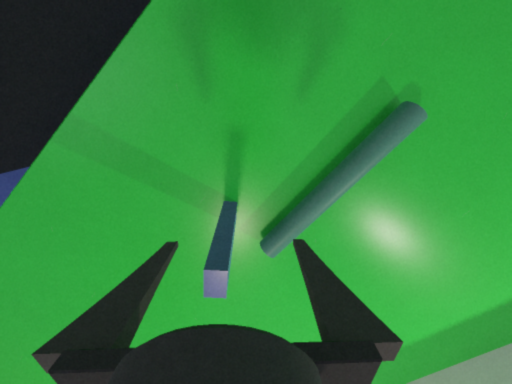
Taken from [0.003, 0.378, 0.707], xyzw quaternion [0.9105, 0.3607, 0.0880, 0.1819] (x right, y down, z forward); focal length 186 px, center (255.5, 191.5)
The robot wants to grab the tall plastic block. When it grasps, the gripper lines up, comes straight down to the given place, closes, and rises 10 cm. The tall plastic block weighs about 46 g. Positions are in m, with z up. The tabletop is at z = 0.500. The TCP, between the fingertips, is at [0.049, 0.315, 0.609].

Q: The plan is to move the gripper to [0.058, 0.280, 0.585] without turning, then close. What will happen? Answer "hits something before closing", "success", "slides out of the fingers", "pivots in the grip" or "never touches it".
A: success

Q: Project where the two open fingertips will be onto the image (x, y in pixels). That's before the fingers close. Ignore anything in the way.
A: [173, 256] and [262, 254]

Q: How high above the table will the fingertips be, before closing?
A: 0.085 m
